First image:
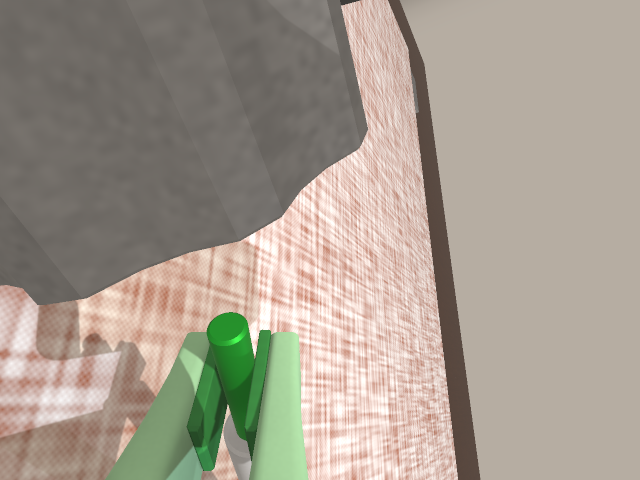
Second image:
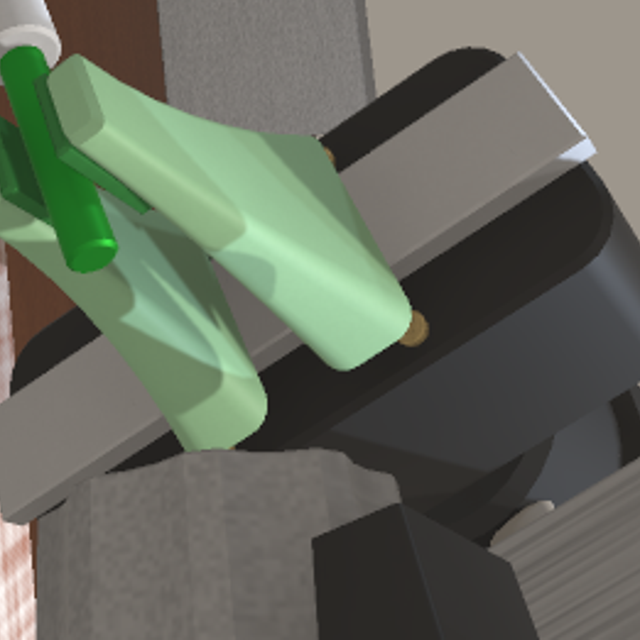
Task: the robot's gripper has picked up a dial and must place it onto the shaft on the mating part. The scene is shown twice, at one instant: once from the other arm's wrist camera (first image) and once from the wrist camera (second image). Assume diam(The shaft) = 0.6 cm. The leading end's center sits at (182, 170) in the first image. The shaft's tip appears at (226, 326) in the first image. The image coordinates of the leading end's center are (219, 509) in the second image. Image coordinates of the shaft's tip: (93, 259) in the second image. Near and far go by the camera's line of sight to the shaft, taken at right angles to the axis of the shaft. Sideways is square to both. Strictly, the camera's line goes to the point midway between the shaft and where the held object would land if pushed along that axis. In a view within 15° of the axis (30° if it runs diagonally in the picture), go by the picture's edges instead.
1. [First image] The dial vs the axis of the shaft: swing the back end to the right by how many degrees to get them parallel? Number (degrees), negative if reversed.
12
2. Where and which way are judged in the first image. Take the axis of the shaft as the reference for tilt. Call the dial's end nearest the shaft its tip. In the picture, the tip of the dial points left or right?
right
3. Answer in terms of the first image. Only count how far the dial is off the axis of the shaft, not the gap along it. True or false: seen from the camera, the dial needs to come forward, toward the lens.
False
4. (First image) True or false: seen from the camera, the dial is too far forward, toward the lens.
True
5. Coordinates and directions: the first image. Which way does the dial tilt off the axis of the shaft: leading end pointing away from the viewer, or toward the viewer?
Toward
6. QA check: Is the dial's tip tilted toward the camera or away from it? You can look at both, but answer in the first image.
The tip is tilted 12° toward the camera.
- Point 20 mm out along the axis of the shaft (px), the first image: (199, 215)
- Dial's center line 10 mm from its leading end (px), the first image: (123, 54)
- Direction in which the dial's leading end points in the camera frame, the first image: [0.27, 0.81, 0.52]
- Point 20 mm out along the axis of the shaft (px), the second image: (155, 426)
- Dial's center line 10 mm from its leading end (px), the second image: (229, 625)
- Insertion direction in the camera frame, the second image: [-0.37, -0.69, 0.62]
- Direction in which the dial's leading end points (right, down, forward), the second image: [-0.09, -0.77, 0.63]
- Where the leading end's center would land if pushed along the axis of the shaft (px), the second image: (124, 264)
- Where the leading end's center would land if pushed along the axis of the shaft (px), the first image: (229, 353)
